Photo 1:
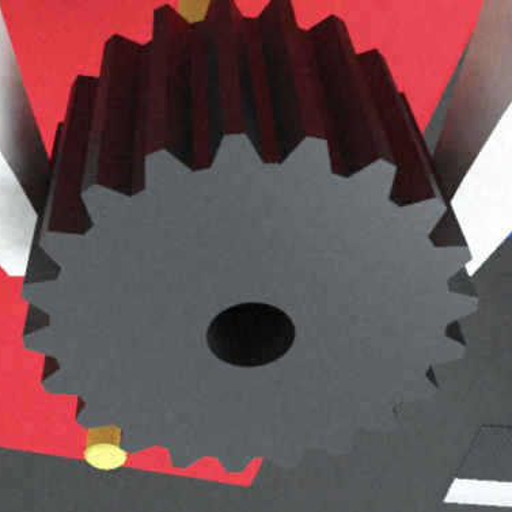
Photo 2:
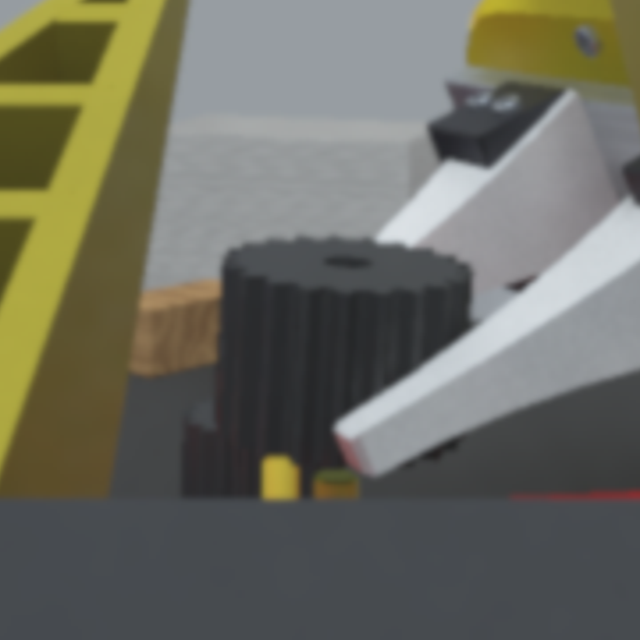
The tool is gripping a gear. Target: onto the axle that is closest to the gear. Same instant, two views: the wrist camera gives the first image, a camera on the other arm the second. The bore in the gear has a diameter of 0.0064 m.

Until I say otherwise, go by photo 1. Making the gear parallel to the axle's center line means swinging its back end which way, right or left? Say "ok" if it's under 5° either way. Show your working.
Leading end at [235, 172]
20 mm back along its center line: [249, 320]
If it were straight, that would be at [234, 325]
The difference has a component of 14.1 px right
At about 13.6 px/mm, that's 14.1 / 13.6 = 1.0 mm
Its back end leans asin(1.0 / 20) = 3° that way, so its leading end points left
Answer: ok

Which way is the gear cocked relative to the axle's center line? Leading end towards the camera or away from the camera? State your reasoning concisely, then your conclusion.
Leading end at [235, 172]
20 mm back along its center line: [249, 320]
If it were straight, that would be at [234, 325]
The difference has a component of 5.2 px towards the camera
At about 9.83 px/mm, that's 5.2 / 9.83 = 0.5 mm
Its back end leans asin(0.5 / 20) = 1° that way, so its leading end points away from the camera
Answer: Away

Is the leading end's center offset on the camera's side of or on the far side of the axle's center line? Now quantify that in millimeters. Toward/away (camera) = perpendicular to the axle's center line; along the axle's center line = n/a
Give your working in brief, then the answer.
Photo 1: leading end at [235, 172], axle at [195, 113]
Photo 2: leading end at [338, 427], axle at [336, 474]
Let g be the gap along the axis, d the offset away from photo 1's camera, and s the offset to the right in photo 1
s ≈ 4.0 mm
In photo 1 it looks 4.8 mm out along the axis: 0.5 g + 0.87 d - 0.04 s = 4.8
In photo 2 it looks 5.9 mm out along the axis: 0.95 g - 0.11 d - 0.28 s = 5.9
Solving: g = 7.5 mm, d = 1.4 mm
Answer: Far side, 1.4 mm
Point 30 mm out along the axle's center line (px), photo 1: [178, 333]
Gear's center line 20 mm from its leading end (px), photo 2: [347, 275]
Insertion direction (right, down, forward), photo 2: [-0.01, 1.00, 0.01]
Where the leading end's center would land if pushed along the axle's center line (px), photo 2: [337, 485]
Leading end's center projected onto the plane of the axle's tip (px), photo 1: [236, 128]

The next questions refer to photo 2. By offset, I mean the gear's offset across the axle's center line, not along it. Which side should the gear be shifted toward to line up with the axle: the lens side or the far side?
the far side

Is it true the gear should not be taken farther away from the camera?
No
